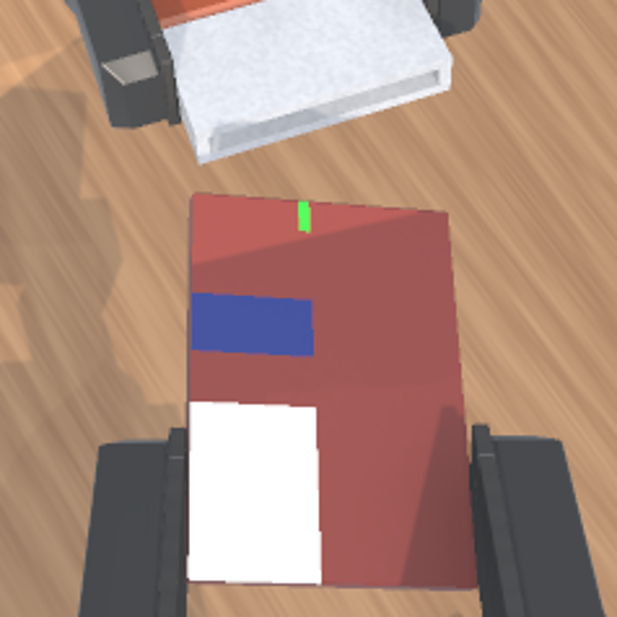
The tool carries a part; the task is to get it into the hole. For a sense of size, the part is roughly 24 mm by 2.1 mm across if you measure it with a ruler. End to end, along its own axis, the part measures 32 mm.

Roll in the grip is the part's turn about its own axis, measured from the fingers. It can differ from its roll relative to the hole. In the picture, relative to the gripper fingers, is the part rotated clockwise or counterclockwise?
It's rotated clockwise.
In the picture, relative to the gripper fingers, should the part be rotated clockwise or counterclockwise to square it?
It should be rotated counterclockwise.
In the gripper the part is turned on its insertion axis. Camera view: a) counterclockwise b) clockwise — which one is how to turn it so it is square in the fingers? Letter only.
a
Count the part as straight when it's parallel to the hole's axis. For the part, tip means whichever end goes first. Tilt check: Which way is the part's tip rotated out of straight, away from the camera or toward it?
The tip is rotated 8° toward the camera.
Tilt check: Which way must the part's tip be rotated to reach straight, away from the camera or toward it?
The tip must be rotated 8° away from the camera.
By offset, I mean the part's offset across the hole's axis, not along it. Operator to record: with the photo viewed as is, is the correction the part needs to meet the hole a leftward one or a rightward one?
Rightward
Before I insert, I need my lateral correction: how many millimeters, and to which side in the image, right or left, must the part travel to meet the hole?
4.2 mm, right
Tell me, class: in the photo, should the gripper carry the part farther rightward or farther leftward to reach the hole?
It should carry it farther rightward.
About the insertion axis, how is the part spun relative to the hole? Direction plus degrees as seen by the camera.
CW 14°
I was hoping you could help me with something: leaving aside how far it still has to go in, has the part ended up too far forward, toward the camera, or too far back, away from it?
forward
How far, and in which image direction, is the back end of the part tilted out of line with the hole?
20° to the left
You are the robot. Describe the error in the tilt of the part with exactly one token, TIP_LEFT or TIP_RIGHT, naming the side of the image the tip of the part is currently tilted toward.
TIP_RIGHT
